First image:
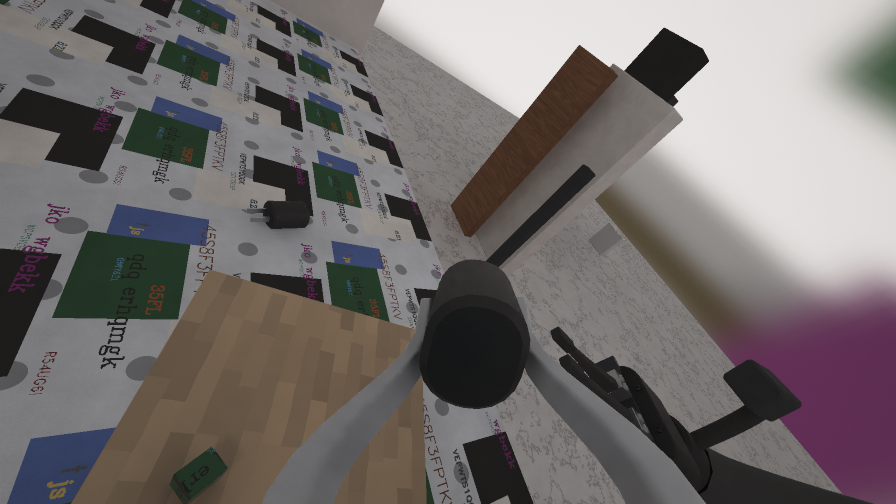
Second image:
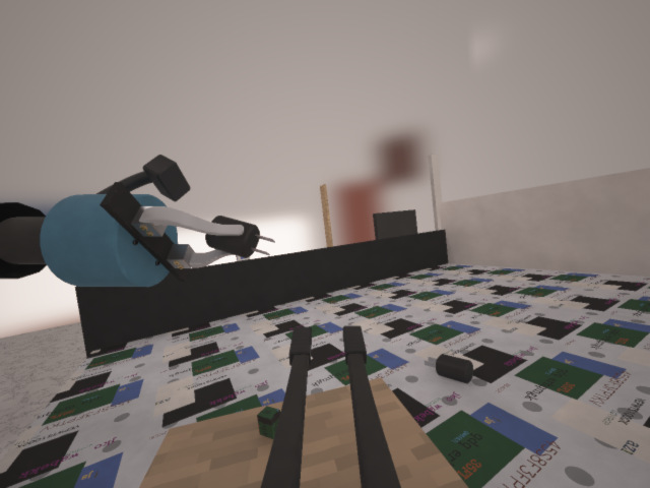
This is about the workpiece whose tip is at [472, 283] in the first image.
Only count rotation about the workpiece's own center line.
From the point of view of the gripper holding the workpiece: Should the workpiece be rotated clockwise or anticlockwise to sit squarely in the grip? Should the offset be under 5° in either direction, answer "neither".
anticlockwise
